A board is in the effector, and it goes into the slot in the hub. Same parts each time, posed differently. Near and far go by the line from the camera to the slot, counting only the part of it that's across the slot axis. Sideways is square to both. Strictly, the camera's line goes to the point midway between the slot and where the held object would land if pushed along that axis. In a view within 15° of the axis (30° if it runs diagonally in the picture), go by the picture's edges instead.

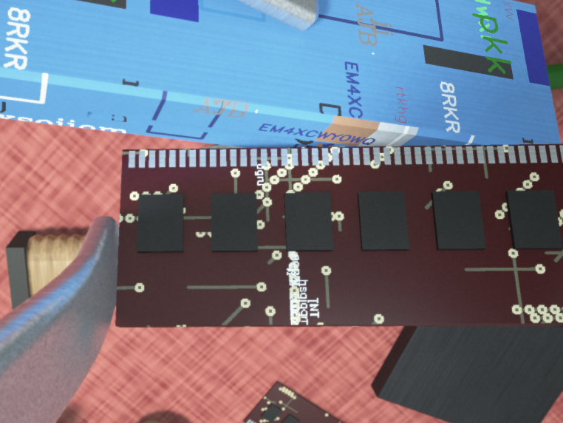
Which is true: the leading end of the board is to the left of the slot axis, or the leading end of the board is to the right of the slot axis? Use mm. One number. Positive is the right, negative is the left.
6

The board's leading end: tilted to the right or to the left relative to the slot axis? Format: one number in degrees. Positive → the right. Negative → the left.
1

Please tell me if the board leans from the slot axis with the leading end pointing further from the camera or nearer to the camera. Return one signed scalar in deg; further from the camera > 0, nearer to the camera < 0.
0

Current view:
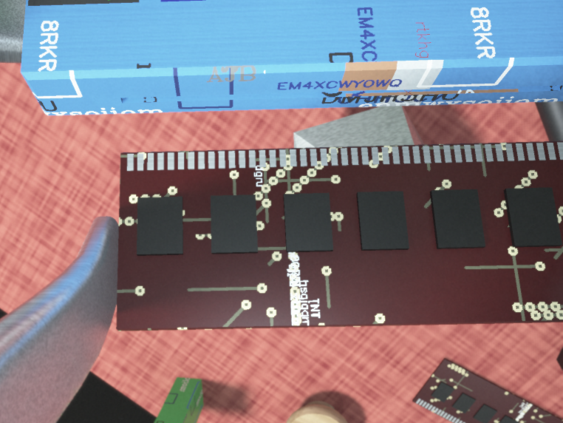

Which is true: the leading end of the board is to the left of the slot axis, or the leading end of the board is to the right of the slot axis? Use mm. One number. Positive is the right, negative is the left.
0

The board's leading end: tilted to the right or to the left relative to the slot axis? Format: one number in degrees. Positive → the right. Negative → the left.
0

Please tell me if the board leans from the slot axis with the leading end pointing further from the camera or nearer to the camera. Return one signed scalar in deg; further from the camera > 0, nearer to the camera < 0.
0

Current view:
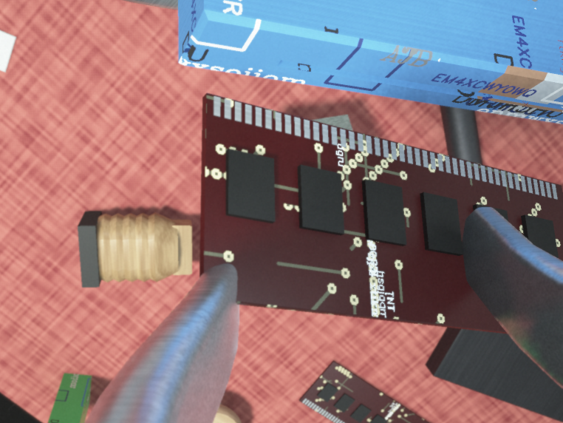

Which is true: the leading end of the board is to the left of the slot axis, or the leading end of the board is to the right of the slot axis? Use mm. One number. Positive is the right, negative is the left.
-14

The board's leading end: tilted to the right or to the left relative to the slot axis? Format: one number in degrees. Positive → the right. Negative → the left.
1

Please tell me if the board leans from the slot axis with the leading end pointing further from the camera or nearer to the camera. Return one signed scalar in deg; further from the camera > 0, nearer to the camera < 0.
2

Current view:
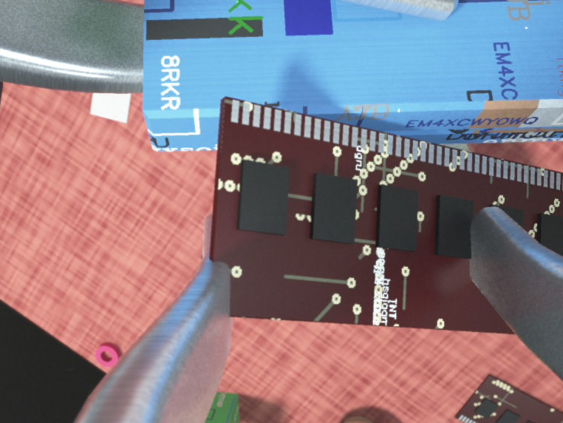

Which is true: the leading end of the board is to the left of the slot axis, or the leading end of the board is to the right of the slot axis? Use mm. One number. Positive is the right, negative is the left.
-7

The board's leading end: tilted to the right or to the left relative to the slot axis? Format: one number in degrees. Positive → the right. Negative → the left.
9

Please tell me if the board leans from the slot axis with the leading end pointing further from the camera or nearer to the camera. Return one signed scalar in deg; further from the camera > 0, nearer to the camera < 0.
-8

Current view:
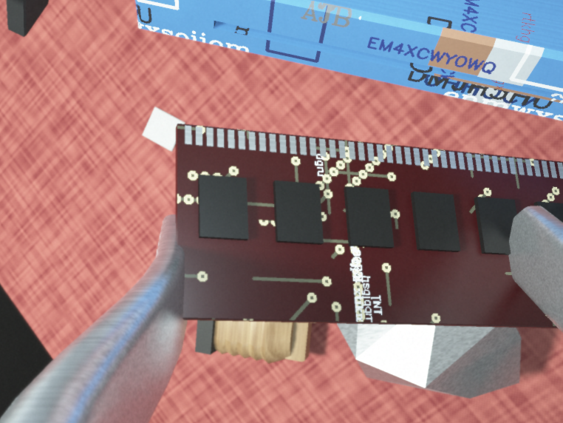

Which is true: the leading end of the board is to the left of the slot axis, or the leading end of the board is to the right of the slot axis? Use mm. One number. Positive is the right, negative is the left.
-3

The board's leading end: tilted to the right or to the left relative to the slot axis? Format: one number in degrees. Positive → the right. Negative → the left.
-15

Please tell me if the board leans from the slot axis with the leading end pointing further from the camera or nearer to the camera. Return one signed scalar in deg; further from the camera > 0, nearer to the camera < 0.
-15

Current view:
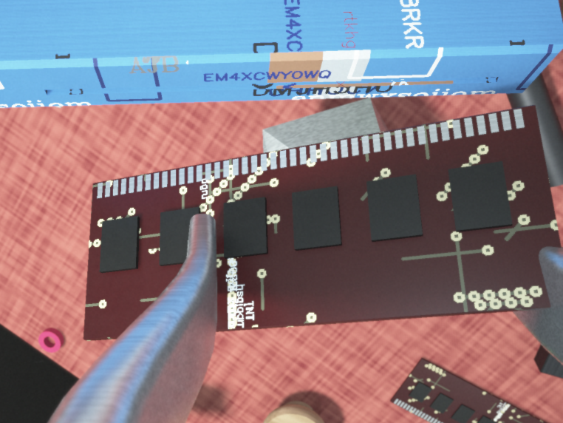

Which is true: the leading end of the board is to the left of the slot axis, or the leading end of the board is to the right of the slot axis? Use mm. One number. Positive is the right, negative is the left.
2

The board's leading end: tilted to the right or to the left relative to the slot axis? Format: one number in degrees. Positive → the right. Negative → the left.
1

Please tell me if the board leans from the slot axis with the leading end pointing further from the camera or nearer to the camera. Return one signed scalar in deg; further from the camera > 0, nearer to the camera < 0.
2

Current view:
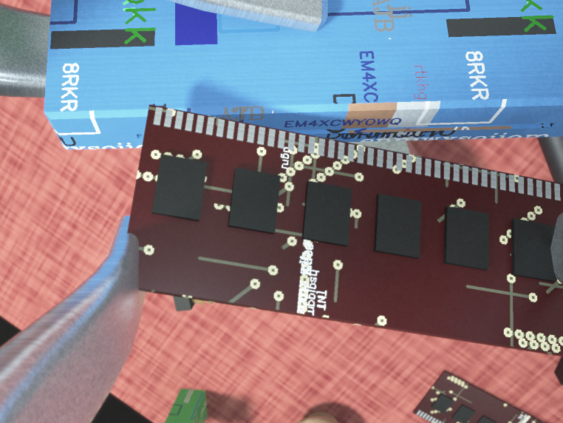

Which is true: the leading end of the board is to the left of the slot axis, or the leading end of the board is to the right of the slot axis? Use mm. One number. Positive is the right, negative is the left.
5

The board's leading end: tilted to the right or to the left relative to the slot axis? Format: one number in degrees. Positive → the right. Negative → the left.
8

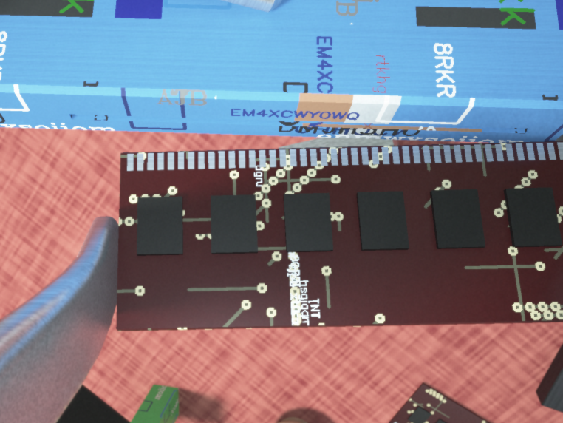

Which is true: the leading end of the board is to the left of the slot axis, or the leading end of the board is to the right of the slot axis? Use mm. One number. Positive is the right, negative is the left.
9

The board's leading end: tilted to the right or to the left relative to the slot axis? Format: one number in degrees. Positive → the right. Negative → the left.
-3

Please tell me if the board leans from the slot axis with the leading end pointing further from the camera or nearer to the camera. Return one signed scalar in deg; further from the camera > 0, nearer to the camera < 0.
-1
